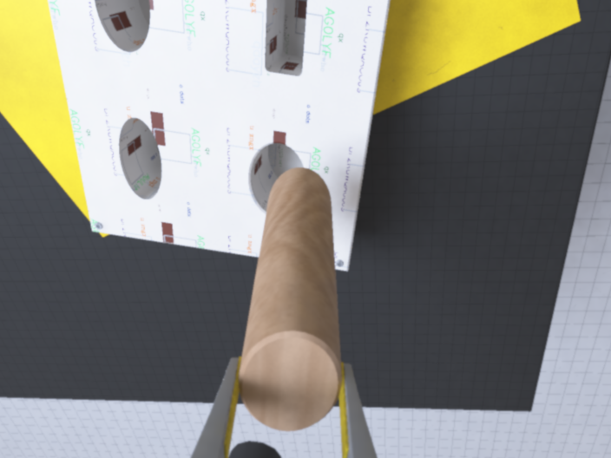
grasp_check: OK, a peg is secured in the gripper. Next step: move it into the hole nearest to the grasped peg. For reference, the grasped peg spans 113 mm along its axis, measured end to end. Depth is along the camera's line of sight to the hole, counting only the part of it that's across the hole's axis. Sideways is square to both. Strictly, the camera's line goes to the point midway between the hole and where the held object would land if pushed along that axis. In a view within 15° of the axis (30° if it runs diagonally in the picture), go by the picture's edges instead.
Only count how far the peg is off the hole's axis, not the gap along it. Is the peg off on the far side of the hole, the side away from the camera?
No
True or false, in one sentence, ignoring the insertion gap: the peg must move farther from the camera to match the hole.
True, it must move farther from the camera.
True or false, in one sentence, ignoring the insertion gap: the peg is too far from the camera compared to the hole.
False, it is not too far from the camera.
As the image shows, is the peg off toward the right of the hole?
Yes
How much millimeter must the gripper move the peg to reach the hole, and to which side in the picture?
15.1 mm to the left
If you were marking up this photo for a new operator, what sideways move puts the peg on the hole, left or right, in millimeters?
Left, 15.1 mm
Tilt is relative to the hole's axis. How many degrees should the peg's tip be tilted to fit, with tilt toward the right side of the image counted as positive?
8°
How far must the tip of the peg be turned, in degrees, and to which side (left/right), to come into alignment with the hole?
8 degrees, right
